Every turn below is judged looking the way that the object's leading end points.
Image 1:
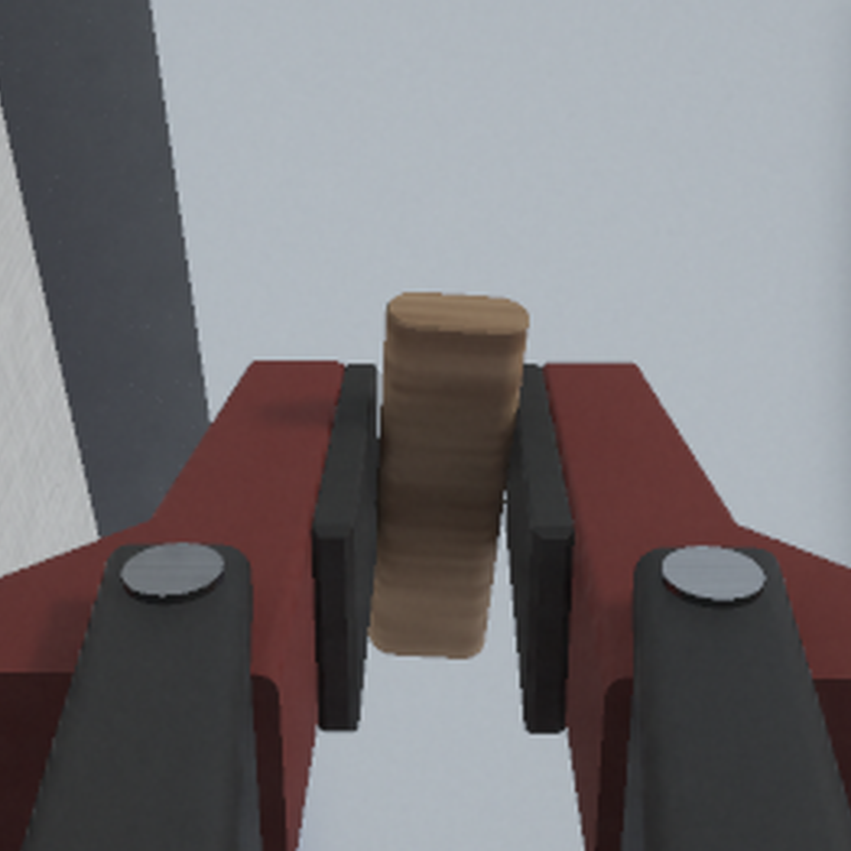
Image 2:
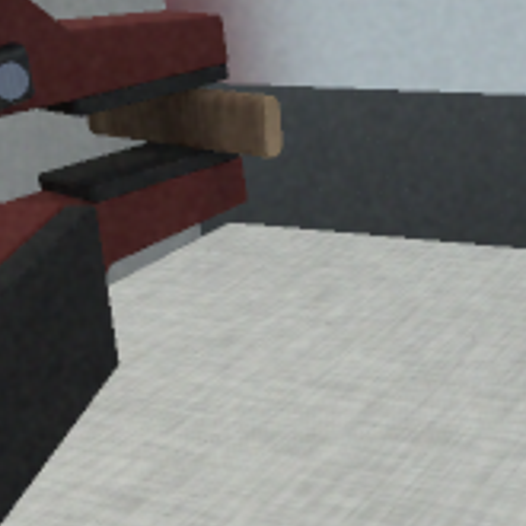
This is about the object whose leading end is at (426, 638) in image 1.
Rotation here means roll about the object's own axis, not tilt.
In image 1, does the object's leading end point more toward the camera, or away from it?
Away
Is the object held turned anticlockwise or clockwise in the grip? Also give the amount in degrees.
0.9° clockwise
